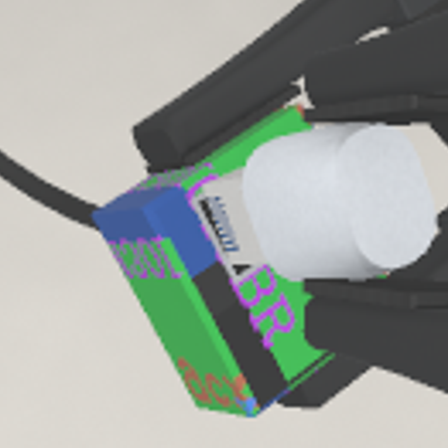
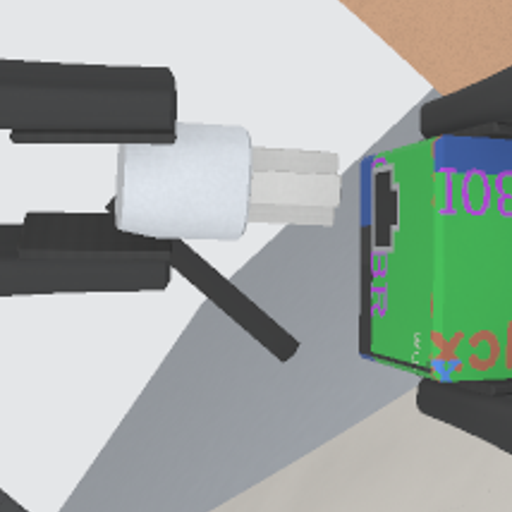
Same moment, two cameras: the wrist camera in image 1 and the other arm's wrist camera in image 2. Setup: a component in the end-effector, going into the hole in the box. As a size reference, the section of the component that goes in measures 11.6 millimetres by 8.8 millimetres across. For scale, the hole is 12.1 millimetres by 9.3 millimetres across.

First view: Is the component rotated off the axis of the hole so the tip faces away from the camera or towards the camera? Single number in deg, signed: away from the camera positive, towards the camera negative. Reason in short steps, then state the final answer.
If it were straight, the component would be seen about 31° from end-on
It's seen about 30° from end-on
Its rear end leans 31 - 30 = 1° towards the camera, so its tip points away from the camera
Answer: 1

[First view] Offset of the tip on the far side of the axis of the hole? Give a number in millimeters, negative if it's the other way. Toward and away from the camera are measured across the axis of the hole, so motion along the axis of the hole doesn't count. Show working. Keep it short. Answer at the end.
The first view: tip at (235, 216), hole at (236, 226)
The second view: tip at (330, 188), hole at (383, 208)
Let g be the gap along the axis, d the offset away from the first view's camera, and s the offset downward in the first view
s ≈ -1.4 mm
In the first view it looks -0.1 mm out along the axis: 0.51 g + 0.86 d + 0.01 s = -0.1
In the second view it looks 8.7 mm out along the axis: 0.92 g - 0.36 d + 0.15 s = 8.7
Solving: g = 7.8 mm, d = -4.7 mm
Answer: -4.7
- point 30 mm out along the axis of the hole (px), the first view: (360, 217)
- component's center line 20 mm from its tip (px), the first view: (316, 205)
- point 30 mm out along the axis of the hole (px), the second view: (201, 204)
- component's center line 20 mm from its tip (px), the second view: (210, 181)
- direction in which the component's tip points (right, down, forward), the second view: [0.99, 0.03, 0.17]
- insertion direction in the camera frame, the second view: [0.99, 0.01, 0.17]
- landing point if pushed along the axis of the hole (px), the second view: (374, 189)
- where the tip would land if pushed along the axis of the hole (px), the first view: (206, 219)
